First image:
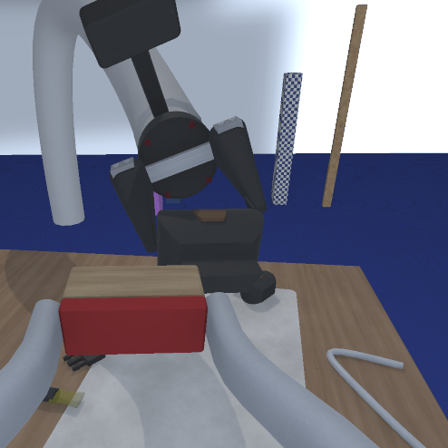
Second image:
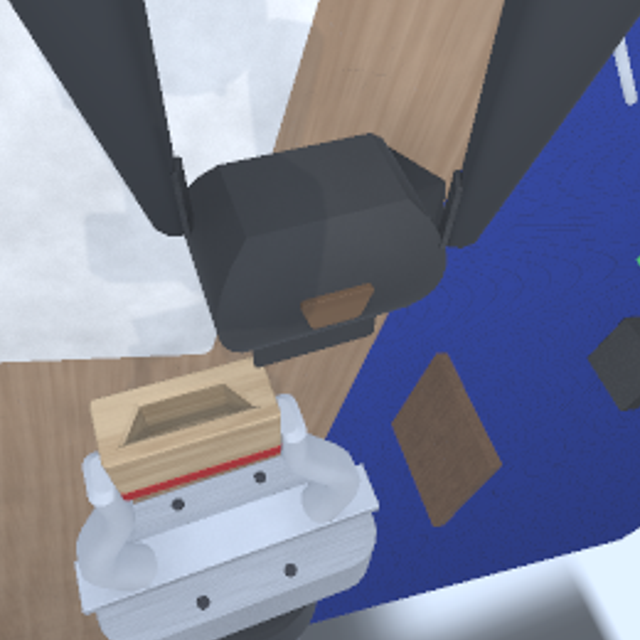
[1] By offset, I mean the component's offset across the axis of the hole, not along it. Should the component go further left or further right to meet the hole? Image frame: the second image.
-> left
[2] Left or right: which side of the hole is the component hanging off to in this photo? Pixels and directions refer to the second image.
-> right
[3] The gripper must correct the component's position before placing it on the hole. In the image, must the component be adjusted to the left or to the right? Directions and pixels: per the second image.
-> To the left
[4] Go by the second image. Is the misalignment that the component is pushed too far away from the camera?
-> Yes
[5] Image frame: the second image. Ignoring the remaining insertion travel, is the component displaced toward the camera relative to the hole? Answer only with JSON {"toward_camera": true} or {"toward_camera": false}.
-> {"toward_camera": false}
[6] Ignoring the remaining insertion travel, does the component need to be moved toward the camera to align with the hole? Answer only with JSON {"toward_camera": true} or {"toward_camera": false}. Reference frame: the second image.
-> {"toward_camera": true}
